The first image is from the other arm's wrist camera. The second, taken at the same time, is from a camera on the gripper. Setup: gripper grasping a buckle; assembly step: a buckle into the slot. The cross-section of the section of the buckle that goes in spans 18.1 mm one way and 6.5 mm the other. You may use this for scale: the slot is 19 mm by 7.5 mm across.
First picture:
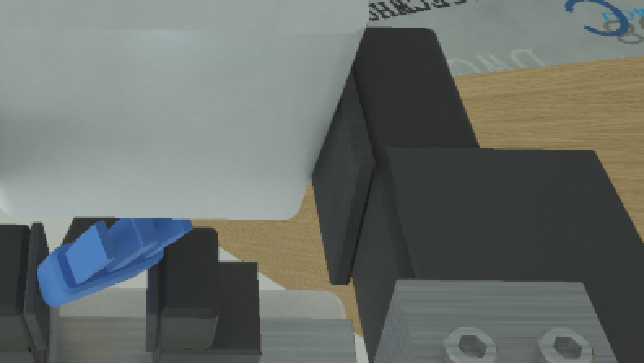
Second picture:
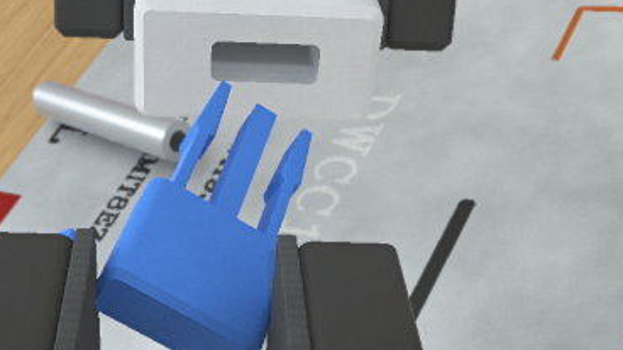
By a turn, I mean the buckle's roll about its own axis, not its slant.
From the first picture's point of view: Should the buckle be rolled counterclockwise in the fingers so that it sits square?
No
